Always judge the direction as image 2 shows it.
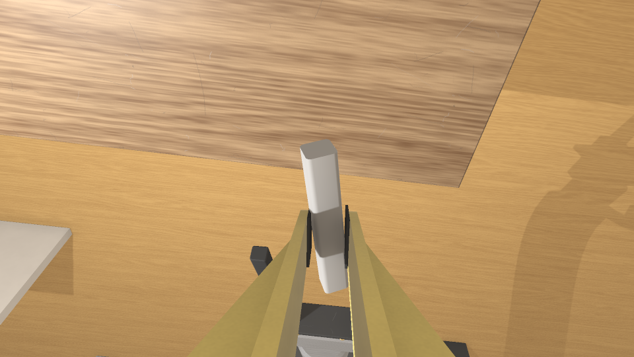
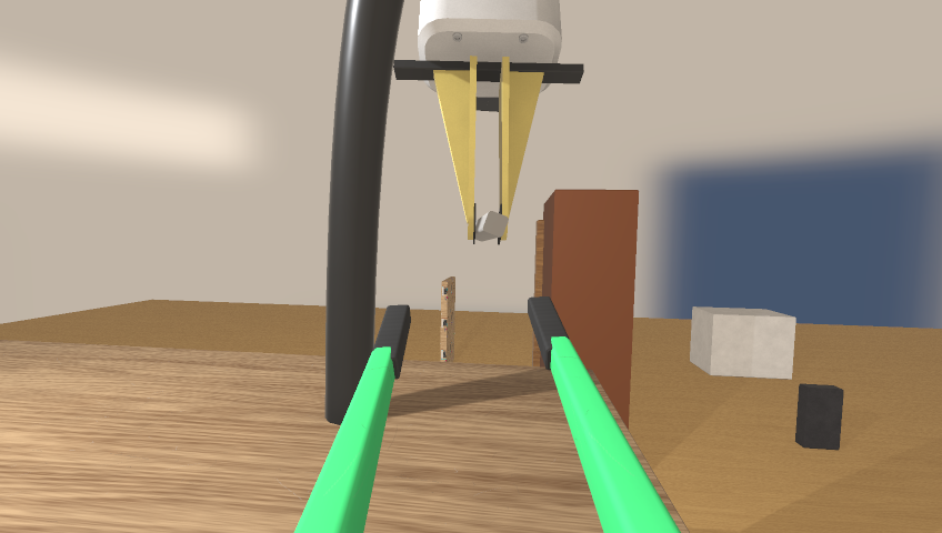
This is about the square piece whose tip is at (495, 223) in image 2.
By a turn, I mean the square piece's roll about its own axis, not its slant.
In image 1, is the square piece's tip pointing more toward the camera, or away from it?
away
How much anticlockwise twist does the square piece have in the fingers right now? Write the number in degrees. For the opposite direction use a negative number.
-19
